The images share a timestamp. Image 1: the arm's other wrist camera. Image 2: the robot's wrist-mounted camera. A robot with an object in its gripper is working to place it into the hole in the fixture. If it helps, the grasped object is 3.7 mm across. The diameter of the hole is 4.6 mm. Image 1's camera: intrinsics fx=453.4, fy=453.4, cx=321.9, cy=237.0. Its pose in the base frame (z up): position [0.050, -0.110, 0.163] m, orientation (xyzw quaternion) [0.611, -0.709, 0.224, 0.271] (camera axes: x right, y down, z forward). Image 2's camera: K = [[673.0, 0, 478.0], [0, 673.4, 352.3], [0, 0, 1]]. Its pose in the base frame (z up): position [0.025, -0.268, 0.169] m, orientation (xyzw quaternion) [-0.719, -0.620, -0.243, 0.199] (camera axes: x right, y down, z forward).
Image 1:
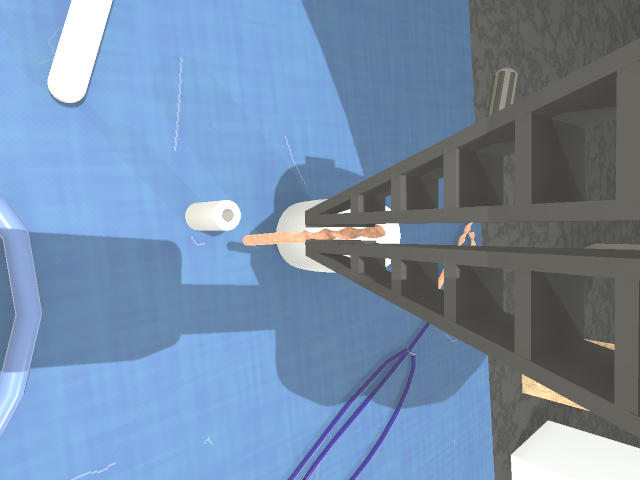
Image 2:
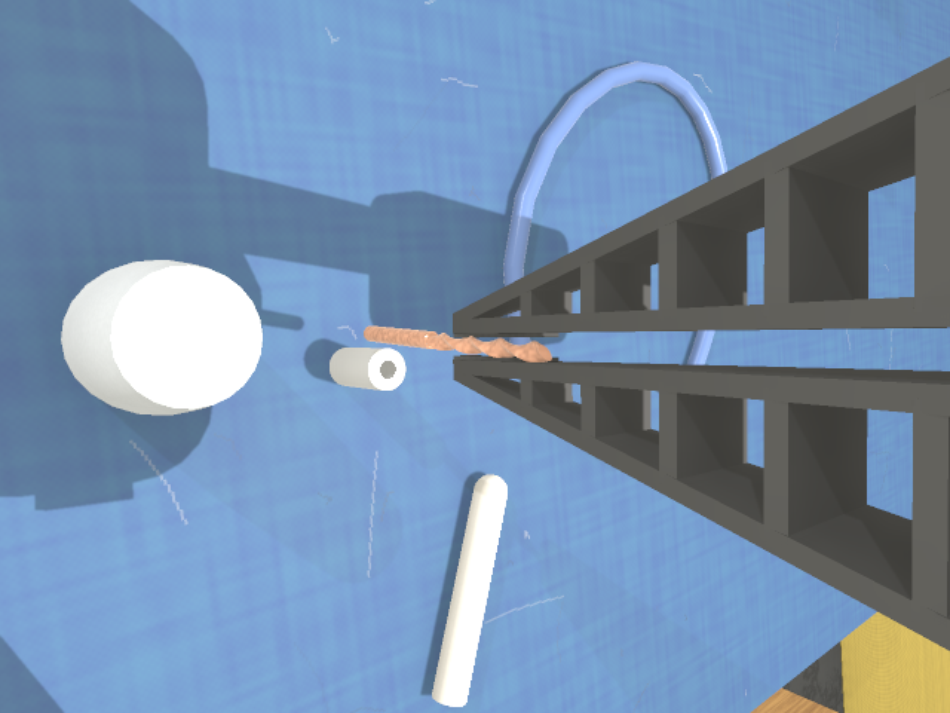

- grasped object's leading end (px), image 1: (246, 240)
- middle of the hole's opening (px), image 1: (228, 215)
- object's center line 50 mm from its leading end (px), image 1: (346, 233)
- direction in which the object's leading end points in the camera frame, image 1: [-0.66, 0.05, 0.75]
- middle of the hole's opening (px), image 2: (388, 369)
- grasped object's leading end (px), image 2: (369, 333)
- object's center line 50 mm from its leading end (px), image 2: (498, 347)
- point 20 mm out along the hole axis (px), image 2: (432, 372)
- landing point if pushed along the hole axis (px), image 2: (365, 333)
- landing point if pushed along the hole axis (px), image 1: (243, 240)
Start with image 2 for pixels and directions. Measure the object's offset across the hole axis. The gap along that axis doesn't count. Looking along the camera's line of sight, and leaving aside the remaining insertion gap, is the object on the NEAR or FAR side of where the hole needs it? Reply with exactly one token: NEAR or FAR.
NEAR
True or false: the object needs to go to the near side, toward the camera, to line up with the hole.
False
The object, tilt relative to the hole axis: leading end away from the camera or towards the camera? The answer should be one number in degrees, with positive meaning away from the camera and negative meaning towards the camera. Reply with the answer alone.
0
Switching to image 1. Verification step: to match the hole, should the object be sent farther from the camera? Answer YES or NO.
NO
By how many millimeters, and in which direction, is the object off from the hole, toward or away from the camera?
6.0 mm away from the camera
